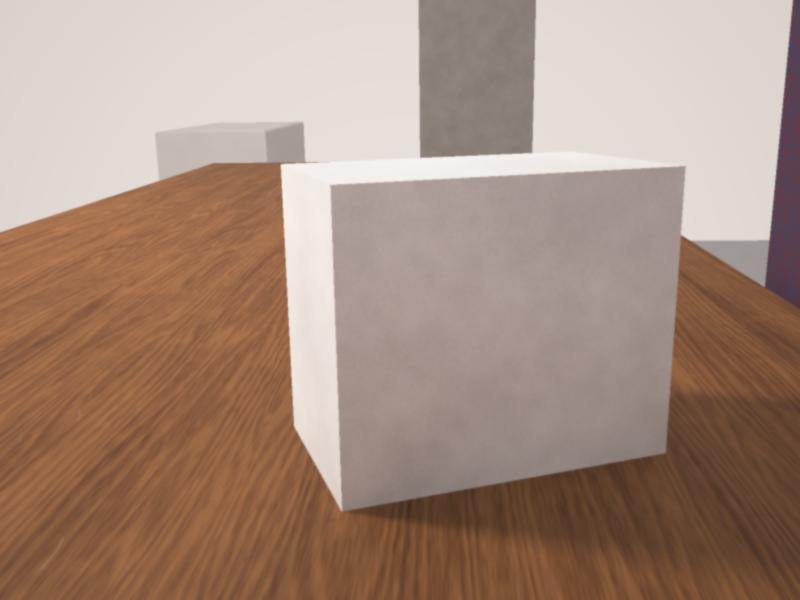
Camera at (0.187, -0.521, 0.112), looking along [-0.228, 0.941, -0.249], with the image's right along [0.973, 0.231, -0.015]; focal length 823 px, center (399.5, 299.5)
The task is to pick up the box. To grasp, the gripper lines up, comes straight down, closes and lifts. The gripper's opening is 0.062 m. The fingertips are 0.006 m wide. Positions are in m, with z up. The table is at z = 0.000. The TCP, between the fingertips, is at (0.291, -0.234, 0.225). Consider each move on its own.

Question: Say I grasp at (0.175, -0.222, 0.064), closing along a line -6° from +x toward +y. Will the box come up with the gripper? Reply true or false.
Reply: false

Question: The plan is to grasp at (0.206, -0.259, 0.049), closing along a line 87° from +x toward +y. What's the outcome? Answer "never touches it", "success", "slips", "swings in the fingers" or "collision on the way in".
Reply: slips
